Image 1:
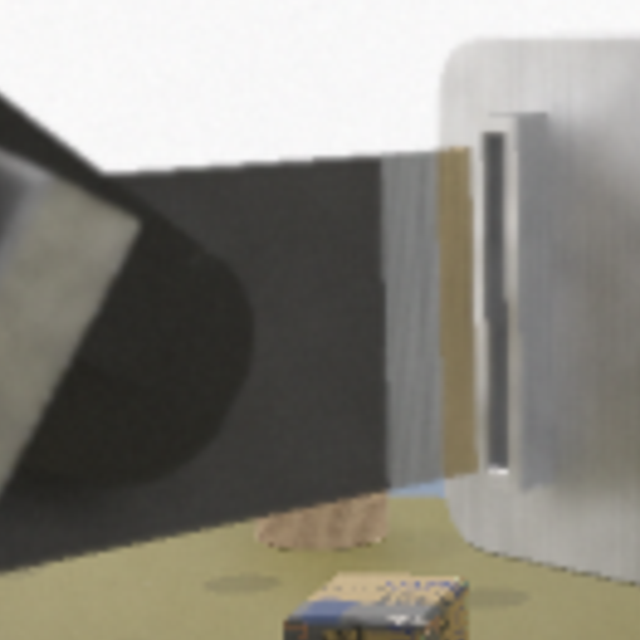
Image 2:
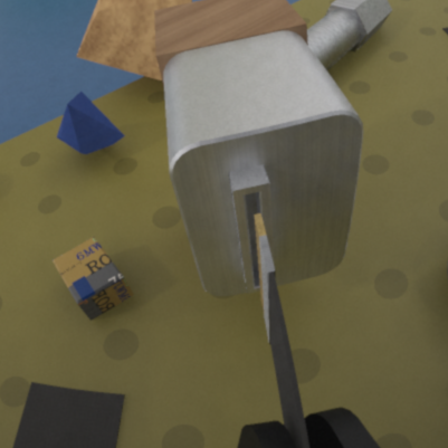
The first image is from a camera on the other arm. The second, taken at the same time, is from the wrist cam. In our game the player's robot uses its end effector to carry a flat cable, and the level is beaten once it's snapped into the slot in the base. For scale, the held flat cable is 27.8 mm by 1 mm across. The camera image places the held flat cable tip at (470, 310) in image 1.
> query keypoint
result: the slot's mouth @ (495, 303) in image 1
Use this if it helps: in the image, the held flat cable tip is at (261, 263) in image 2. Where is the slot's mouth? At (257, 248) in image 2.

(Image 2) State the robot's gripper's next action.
It's lined up and straight, so slide it straight in.
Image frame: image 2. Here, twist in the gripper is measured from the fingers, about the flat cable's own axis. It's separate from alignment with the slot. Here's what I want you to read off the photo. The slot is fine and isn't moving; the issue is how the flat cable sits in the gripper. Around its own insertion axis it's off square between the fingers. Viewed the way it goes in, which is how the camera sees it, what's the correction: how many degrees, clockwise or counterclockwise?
14 degrees clockwise
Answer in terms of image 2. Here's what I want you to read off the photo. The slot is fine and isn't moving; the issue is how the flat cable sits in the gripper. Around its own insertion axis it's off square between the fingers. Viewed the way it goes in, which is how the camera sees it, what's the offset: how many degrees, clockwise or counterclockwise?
14 degrees counterclockwise
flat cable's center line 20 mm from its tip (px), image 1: (285, 337)
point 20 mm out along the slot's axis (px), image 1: (315, 328)
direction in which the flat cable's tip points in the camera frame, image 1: [0.67, -0.10, 0.74]
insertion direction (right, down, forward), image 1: [0.67, -0.10, 0.74]
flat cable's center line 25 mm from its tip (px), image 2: (288, 404)
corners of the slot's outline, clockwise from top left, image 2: (245, 196), (259, 193), (265, 285), (255, 288)
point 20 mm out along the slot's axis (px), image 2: (279, 353)
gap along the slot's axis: 3.1 mm
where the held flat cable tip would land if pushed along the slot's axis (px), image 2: (258, 249)
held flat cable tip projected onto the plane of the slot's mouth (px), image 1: (496, 307)
